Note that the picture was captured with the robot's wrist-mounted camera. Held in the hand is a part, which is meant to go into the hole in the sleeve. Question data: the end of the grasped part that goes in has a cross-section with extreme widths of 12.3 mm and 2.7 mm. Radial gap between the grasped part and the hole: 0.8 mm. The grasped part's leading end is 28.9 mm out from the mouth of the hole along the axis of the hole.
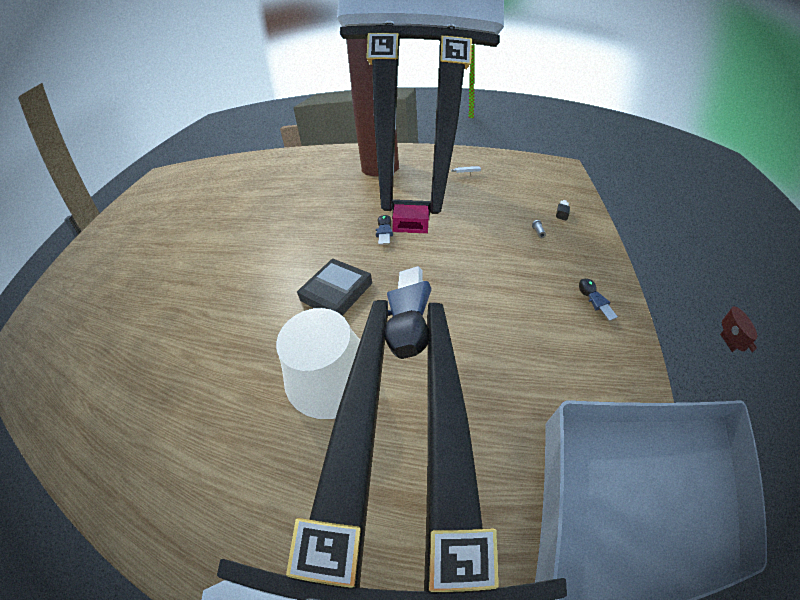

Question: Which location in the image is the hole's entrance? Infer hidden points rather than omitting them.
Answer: (410, 225)
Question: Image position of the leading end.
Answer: (410, 271)
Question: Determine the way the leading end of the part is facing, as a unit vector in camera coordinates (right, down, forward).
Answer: [0.06, -0.60, 0.80]
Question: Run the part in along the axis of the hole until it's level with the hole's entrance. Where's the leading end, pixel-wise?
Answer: (411, 242)
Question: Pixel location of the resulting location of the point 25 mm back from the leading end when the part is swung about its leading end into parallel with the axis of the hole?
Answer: (408, 303)
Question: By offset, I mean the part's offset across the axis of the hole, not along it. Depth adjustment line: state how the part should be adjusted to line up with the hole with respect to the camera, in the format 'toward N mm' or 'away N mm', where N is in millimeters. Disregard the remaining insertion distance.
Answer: toward 11 mm
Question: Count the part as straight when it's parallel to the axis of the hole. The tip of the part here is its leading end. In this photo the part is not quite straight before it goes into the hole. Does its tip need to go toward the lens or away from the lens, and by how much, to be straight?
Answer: Toward the lens, 2°
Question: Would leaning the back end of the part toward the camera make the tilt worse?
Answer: Yes
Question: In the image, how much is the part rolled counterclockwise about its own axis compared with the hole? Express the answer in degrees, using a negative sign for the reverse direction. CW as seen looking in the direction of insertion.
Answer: +23
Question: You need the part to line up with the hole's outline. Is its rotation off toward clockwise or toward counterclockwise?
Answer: It's off toward counterclockwise.
